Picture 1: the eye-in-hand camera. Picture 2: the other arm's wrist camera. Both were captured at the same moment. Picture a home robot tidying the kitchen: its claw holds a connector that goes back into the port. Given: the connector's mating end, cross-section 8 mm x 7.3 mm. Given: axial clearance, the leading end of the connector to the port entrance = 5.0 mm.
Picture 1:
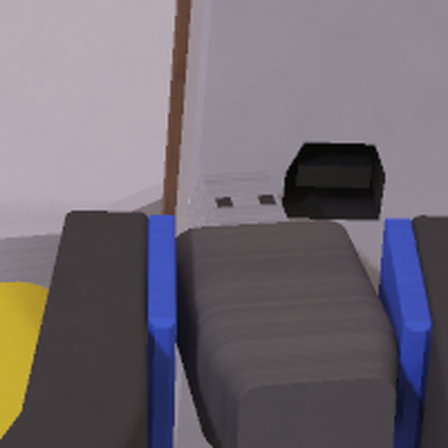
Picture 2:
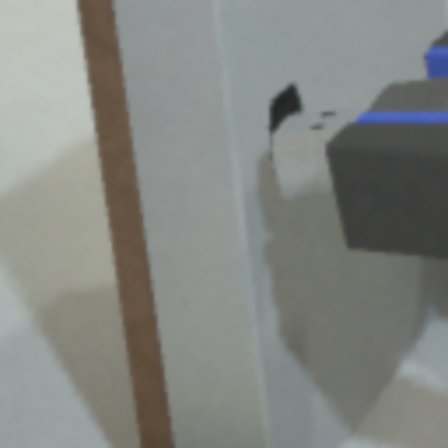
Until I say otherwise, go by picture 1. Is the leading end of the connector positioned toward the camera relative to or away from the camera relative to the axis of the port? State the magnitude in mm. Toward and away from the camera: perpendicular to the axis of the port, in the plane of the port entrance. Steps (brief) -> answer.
Picture 1: tip at [233, 211], port at [334, 181]
Picture 2: tip at [286, 153], port at [286, 120]
Let g be the gap along the axis, d the offset away from picture 1's camera, and s the offset to the right in picture 1
s ≈ -8.9 mm
In picture 1 it looks 1.0 mm out along the axis: 0.57 g + 0.82 d + 0.03 s = 1.0
In picture 2 it looks 0.5 mm out along the axis: 0.88 g + 0.28 d + 0.38 s = 0.5
Solving: g = 5.0 mm, d = -2.0 mm
=> Toward, 2.0 mm
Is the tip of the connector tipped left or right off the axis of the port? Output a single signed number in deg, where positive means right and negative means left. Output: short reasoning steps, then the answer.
Tip at [233, 211]
30 mm back along its center line: [302, 392]
If it were straight, that would be at [255, 446]
The difference has a component of 53.8 px right
At about 13.73 px/mm, that's 53.8 / 13.73 = 3.9 mm
Its tail end leans asin(3.9 / 30) = 7° that way, so its tip points left
=> -7
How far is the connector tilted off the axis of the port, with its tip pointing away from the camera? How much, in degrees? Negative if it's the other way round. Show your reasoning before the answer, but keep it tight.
If it were straight, the connector would be seen about 35° from end-on
It's seen about 28° from end-on
Its tail end leans 35 - 28 = 7° toward the camera, so its tip points away from the camera
=> 7
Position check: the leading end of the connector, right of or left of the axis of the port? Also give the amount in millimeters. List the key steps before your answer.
Tip at [233, 211], port at [334, 181]
Gap along the axis ≈ 5.0 mm
Pushed straight in, it lands at [229, 177]
Its miss has a component of 103.4 px left
Scale that way ≈ 11.58 px/mm
Offset = 103.4 / 11.58 = 8.9 mm
=> Left, 8.9 mm
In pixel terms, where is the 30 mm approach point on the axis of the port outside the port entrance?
[371, 406]
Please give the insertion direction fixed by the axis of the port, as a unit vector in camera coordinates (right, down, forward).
[-0.03, -0.61, 0.79]
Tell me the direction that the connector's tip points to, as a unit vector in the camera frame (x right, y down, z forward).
[-0.13, -0.48, 0.87]
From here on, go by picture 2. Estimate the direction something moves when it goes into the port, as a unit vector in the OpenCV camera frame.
[-0.92, -0.03, 0.40]
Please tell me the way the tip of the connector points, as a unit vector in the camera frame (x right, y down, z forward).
[-0.93, 0.16, 0.34]
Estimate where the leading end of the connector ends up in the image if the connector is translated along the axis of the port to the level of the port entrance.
[249, 149]
